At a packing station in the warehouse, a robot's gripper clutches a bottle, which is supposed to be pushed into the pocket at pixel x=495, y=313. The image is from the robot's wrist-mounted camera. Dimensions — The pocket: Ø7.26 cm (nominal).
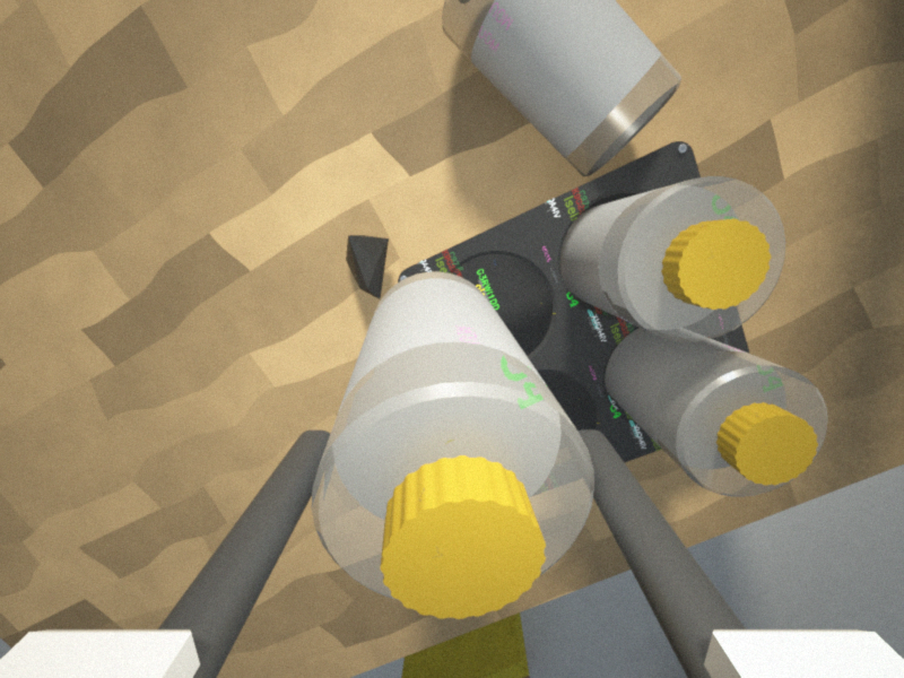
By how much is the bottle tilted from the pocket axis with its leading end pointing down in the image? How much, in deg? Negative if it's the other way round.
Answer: -7
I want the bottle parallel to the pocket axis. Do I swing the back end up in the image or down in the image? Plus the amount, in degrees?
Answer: up, 7°
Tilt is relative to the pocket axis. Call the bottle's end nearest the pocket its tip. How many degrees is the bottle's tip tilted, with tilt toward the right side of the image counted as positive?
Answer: -7°
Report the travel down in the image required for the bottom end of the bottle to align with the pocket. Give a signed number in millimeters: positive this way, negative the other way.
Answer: -3.1
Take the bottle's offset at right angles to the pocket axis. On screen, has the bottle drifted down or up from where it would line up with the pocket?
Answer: Down
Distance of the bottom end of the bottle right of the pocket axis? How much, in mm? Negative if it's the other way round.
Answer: -34.9
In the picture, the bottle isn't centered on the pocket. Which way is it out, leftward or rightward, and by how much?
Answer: Leftward, 34.9 mm
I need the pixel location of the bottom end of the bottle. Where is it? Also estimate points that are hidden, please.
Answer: [434, 332]
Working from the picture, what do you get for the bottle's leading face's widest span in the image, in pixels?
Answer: 116 px
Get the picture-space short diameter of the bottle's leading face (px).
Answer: 108 px
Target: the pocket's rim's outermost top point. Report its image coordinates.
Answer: [496, 254]
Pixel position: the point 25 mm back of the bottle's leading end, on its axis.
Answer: [437, 351]
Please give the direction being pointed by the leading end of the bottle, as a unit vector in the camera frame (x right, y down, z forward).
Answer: [-0.09, -0.36, 0.93]
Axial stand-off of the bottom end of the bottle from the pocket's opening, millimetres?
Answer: Hard to tell from nearly end-on: about 27 to 51 mm. A look from the side would settle it.
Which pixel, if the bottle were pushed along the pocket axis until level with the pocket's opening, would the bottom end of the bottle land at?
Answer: [439, 317]
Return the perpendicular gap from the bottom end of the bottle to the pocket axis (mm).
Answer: 35.0 mm
